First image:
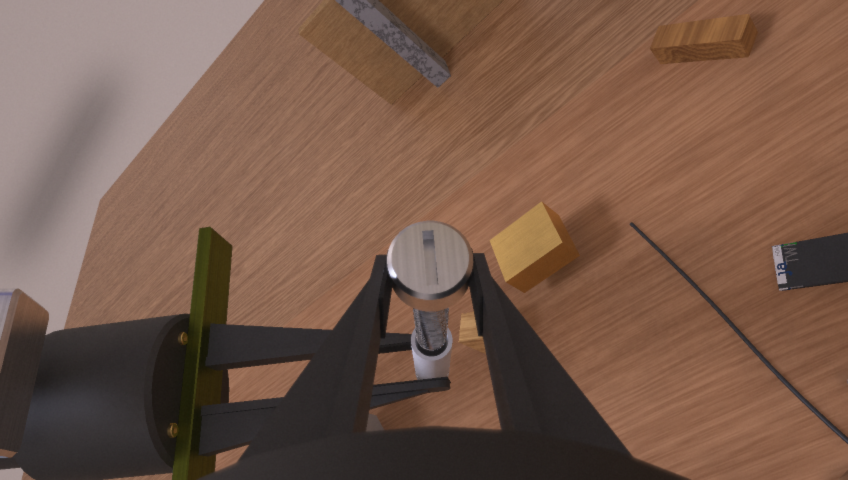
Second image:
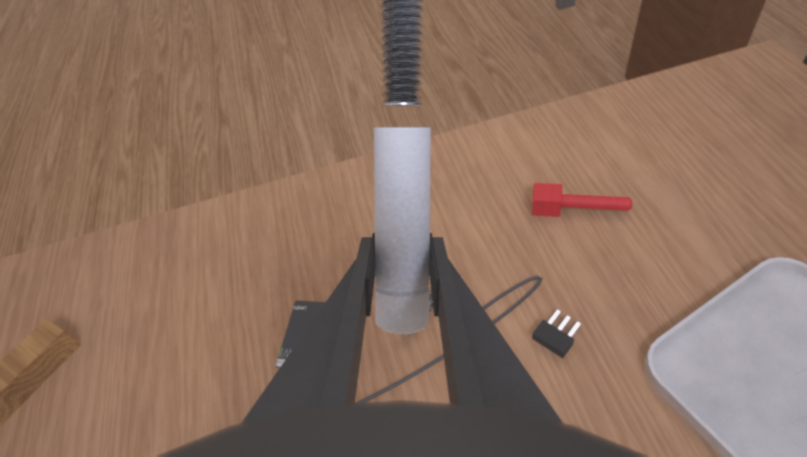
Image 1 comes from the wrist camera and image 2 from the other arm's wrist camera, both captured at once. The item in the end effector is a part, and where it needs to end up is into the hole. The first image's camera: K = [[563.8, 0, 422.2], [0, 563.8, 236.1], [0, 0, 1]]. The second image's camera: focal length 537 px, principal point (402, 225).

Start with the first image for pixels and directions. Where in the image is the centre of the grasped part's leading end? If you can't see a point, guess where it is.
(431, 335)
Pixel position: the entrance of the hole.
(431, 339)
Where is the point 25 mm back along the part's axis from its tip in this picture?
(431, 311)
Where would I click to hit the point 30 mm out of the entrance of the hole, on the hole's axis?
(431, 311)
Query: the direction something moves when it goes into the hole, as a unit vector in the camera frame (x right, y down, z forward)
[0.02, 0.43, 0.90]
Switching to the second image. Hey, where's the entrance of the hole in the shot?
(402, 127)
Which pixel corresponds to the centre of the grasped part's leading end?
(402, 106)
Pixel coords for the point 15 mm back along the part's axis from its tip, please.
(402, 40)
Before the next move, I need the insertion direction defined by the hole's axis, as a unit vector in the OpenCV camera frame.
[0.00, 0.98, 0.18]
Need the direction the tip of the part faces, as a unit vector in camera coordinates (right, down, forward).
[0.00, 0.98, 0.18]
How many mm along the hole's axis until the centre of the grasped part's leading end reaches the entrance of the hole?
5 mm
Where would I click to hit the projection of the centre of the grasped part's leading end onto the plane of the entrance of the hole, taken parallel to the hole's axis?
(402, 127)
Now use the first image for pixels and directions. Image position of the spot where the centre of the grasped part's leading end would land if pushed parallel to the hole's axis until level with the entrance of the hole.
(431, 339)
